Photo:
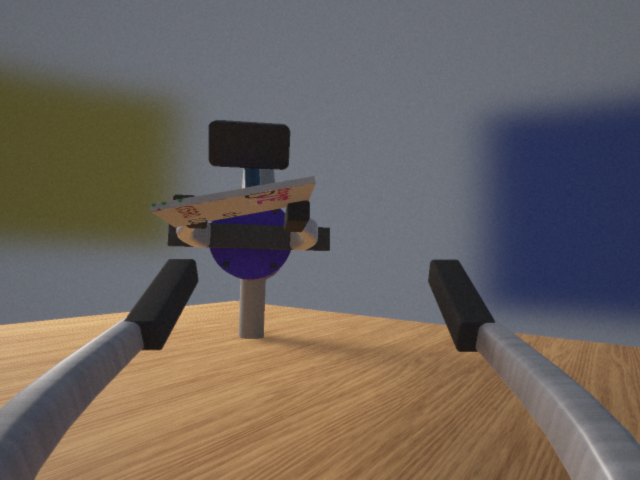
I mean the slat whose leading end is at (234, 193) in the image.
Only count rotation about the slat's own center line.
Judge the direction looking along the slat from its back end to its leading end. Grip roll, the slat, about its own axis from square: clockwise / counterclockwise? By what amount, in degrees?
Clockwise, 13°
